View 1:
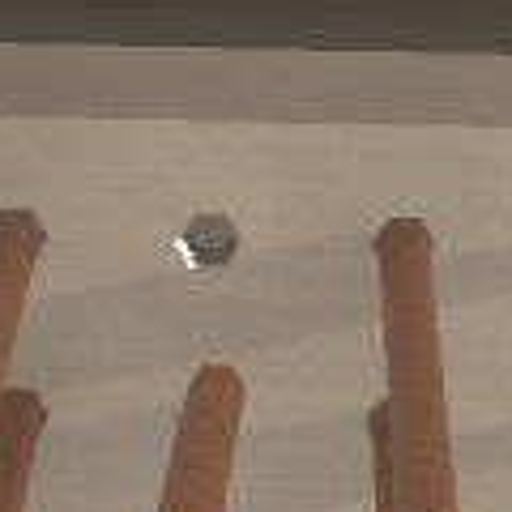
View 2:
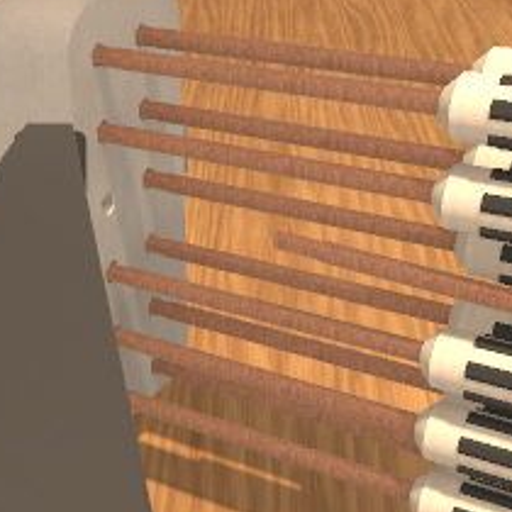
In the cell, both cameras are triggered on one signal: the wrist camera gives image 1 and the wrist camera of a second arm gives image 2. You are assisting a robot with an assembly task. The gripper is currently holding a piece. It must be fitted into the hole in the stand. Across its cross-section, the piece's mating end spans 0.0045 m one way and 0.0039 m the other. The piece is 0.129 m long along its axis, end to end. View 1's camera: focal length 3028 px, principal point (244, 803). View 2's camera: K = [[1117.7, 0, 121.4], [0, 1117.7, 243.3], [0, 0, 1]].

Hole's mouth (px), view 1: (209, 242)
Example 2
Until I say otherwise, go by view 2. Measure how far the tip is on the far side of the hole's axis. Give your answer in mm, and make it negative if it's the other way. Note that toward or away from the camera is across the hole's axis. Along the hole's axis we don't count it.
-3
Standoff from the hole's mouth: 44 mm
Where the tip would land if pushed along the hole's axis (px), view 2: (101, 200)
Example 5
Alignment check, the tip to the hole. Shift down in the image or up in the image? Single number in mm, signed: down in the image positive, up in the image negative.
0
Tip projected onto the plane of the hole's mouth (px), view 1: (230, 216)
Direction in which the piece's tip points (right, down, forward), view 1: [0.07, -0.48, 0.88]
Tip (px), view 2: (276, 239)
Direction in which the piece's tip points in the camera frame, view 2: [-0.84, -0.24, 0.49]
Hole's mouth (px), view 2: (108, 204)
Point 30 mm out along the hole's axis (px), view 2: (223, 229)
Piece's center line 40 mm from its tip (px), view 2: (468, 289)
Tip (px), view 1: (216, 386)
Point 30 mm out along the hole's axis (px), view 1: (198, 355)
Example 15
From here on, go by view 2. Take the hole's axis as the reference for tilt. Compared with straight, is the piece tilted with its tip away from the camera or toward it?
It's tilted with its tip toward the camera.
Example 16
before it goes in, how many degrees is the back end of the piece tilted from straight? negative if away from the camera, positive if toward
-2°
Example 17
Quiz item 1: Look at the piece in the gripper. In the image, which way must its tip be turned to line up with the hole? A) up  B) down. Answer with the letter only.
B
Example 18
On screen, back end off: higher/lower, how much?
Lower, 2°
